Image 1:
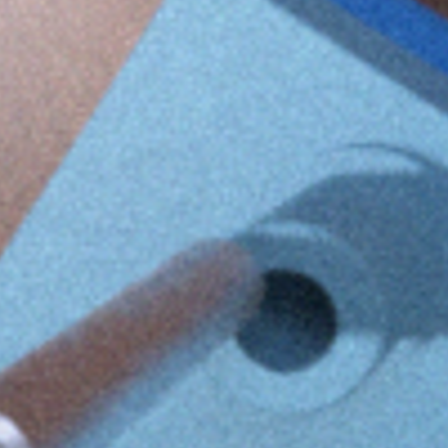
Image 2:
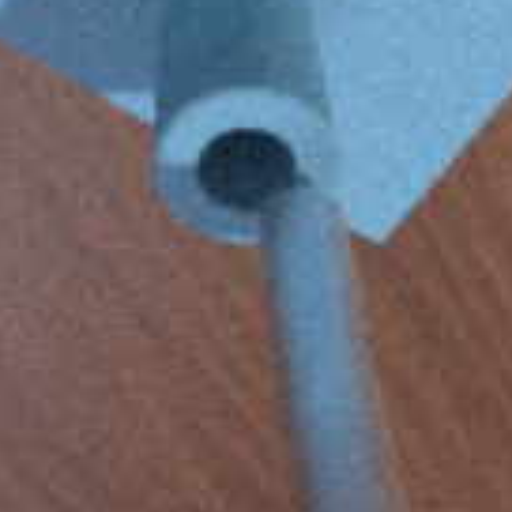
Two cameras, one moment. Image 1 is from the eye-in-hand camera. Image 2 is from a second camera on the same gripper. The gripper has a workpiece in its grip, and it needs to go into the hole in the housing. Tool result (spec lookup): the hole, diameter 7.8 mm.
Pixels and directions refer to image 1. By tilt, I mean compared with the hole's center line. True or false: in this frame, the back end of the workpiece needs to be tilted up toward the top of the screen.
True
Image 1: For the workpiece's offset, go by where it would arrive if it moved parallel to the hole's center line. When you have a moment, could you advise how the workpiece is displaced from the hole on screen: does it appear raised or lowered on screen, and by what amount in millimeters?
Raised, 3.1 mm
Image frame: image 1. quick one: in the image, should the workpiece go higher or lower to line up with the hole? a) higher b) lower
b
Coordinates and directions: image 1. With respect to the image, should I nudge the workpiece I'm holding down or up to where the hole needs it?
down
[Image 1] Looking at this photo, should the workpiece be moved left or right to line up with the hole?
It should be moved right.
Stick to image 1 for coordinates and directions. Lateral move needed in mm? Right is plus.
4.0 mm
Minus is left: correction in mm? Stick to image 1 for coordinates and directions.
4.0 mm
